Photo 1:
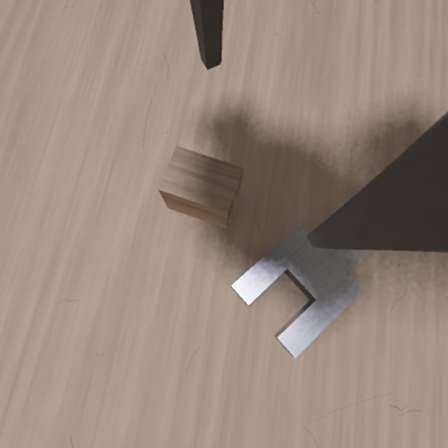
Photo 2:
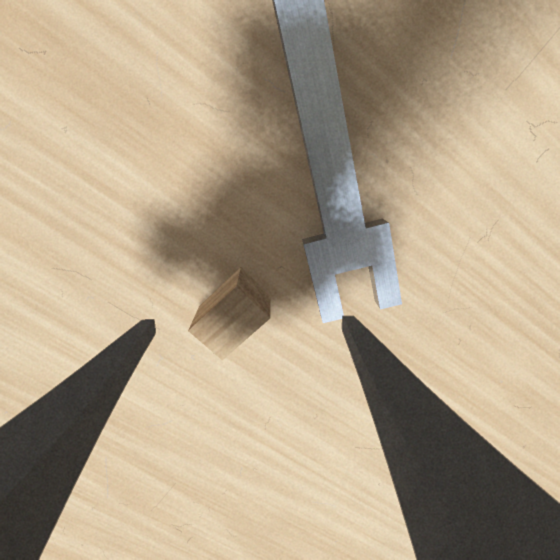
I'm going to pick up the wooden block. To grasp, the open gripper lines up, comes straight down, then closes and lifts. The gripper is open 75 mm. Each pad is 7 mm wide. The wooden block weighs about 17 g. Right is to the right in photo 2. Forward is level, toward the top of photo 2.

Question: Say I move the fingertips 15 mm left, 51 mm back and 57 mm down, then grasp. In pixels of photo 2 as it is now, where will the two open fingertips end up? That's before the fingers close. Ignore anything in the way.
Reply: (167, 360) and (294, 357)

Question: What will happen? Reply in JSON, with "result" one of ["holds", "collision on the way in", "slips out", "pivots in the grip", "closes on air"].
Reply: {"result": "closes on air"}

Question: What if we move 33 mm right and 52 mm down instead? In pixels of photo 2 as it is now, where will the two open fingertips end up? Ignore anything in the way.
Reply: (245, 280) and (385, 278)

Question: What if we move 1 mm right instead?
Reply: (159, 325) and (345, 322)

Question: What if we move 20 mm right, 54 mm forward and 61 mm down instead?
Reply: (217, 174) and (364, 172)

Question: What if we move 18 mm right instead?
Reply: (201, 324) and (386, 321)
